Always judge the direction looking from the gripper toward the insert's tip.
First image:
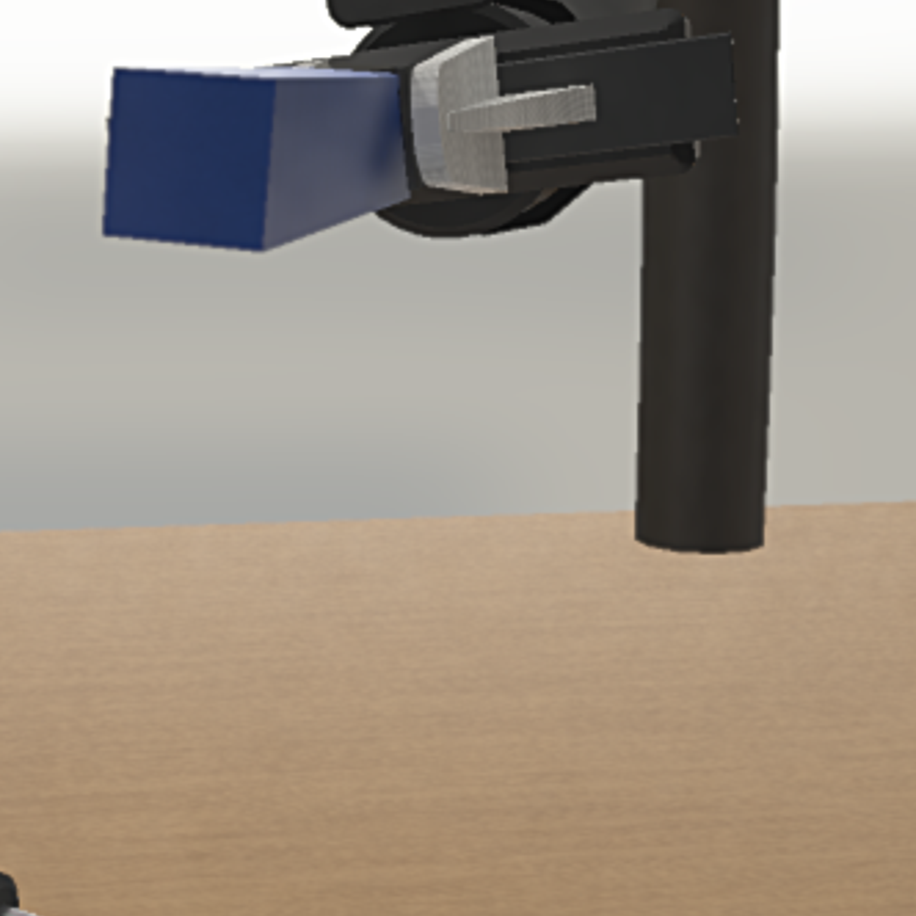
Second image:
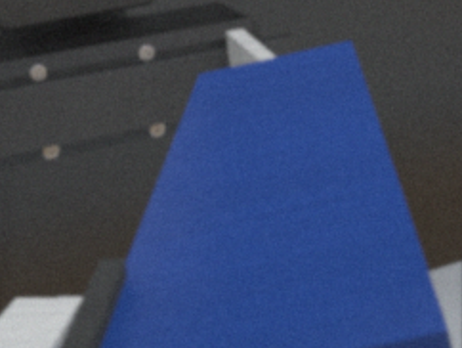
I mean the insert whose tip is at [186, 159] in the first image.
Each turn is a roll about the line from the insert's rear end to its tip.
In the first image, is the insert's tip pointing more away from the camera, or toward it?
toward
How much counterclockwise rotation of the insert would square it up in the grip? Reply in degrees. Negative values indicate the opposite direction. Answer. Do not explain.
-11.6
